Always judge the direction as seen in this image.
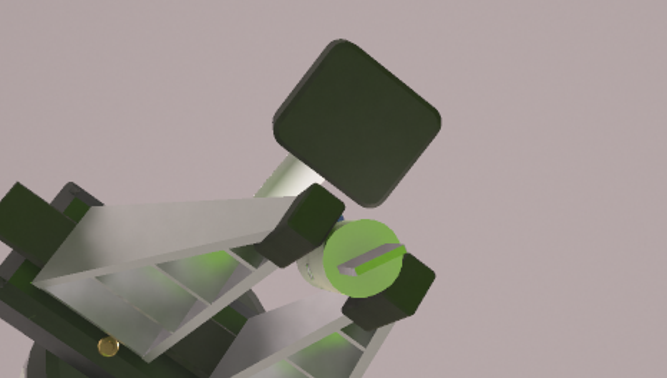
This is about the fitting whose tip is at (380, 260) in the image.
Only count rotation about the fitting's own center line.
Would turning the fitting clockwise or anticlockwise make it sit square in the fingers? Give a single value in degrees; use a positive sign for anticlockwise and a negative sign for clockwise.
29
